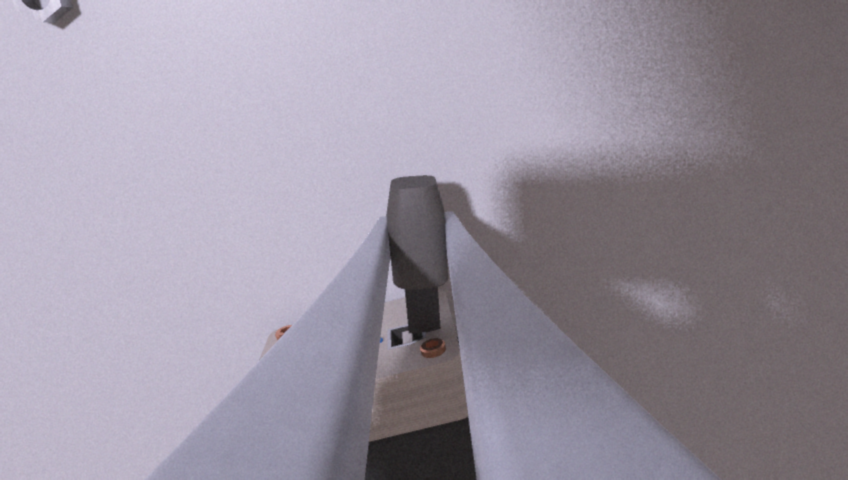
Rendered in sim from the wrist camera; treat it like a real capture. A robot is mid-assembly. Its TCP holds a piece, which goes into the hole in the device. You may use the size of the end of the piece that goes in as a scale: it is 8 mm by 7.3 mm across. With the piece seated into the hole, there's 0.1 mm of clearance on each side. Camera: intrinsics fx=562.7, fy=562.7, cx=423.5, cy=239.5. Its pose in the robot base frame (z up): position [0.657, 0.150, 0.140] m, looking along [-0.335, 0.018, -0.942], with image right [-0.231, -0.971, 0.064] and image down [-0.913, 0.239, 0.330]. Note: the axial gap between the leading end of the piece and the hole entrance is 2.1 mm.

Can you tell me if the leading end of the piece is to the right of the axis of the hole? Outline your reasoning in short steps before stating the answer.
Tip at [424, 324], hole at [406, 334]
Gap along the axis ≈ 2.1 mm
Pushed straight in, it lands at [426, 332]
Its miss has a component of 20.3 px to the right
Scale that way ≈ 4.29 px/mm
Offset = 20.3 / 4.29 = 4.7 mm
Final answer: Yes
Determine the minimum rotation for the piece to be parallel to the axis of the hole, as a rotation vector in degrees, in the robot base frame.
[0, 0, 9]
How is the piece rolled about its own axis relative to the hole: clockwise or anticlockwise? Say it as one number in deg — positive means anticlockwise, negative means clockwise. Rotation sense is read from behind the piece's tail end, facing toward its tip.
-3
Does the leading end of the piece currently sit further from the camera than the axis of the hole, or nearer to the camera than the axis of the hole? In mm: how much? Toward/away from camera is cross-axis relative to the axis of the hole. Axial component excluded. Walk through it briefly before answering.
Tip at [424, 324], hole at [406, 334]
Gap along the axis ≈ 2.1 mm
Pushed straight in, it lands at [426, 332]
Its miss has a component of 3.3 px nearer to the camera
Scale that way ≈ 2.07 px/mm
Offset = 3.3 / 2.07 = 1.6 mm
Final answer: Nearer, 1.6 mm
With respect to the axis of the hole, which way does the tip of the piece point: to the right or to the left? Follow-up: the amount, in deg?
Left, 9 degrees
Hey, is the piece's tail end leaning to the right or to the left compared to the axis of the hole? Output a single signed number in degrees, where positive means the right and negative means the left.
9
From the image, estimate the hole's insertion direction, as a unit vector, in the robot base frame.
[-1.00, 0.00, 0.00]
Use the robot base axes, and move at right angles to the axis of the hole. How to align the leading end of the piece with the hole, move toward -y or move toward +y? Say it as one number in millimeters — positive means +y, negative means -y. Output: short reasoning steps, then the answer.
Move to the right ≈ -4.7 mm, along [0.00, -1.00, -0.08]
Move further from the camera ≈ 1.6 mm, along [0.00, 0.08, -1.00]
y: -4.7 × -1.0 + 1.6 × 0.08 = 4.8 mm
Final answer: 4.8
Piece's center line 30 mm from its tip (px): [414, 199]
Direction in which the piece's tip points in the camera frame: [0.07, 0.94, 0.34]
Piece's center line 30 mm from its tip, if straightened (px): [392, 203]
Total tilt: 9 degrees
